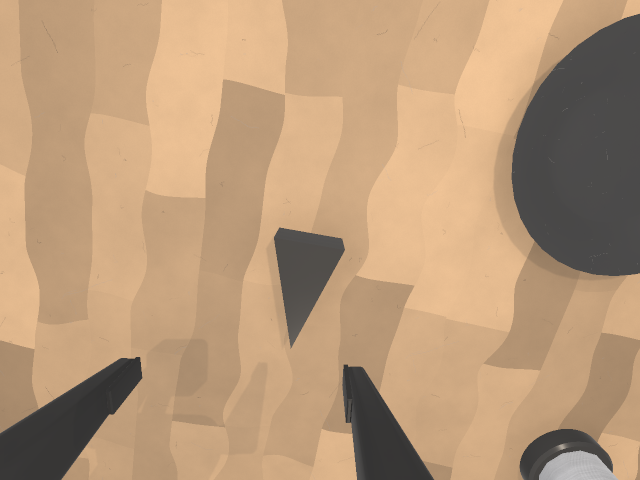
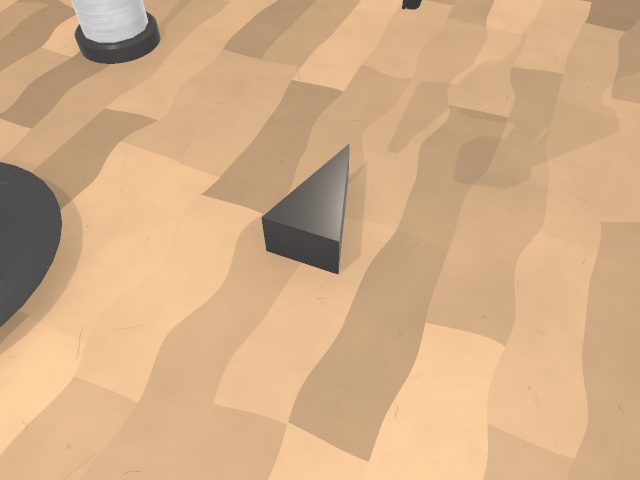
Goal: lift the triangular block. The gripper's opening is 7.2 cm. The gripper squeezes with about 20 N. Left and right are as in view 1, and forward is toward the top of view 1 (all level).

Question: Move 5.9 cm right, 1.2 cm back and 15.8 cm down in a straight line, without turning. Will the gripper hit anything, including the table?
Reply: No.
